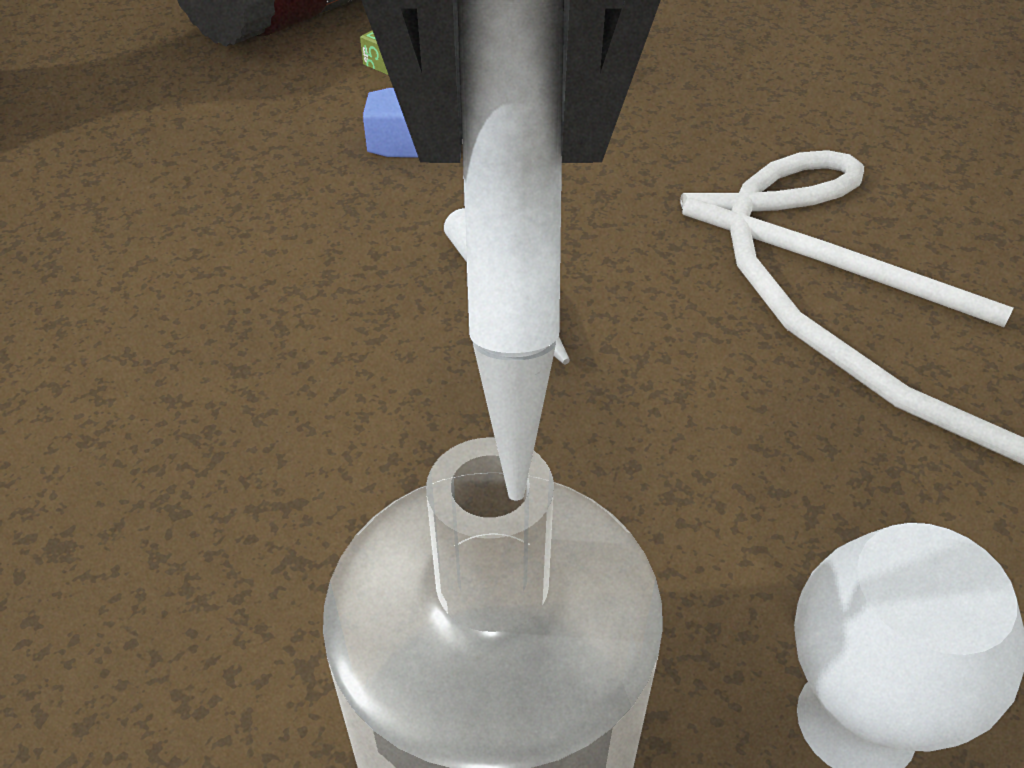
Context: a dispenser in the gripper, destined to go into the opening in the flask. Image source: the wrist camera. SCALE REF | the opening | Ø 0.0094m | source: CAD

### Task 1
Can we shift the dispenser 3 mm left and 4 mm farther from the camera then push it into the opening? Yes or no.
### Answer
No. Tilt the dispenser's top 17° closer to the camera, pivoting on its tip. Then make that move, and slide it straight in.
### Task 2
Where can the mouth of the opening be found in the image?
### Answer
(490, 485)
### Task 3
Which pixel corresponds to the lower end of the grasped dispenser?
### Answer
(516, 495)
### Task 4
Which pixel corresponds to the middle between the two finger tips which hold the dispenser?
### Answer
(511, 135)
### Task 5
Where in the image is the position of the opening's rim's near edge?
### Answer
(490, 517)
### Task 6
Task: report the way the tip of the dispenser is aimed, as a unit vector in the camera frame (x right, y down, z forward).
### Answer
[0.01, 0.87, 0.49]
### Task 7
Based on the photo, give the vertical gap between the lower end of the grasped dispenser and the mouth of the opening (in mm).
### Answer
3 mm
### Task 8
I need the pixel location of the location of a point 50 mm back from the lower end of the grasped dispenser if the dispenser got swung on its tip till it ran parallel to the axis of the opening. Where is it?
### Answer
(518, 93)
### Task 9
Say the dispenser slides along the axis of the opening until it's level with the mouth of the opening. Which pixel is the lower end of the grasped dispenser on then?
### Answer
(516, 511)
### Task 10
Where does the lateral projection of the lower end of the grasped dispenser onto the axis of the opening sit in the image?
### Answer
(489, 469)
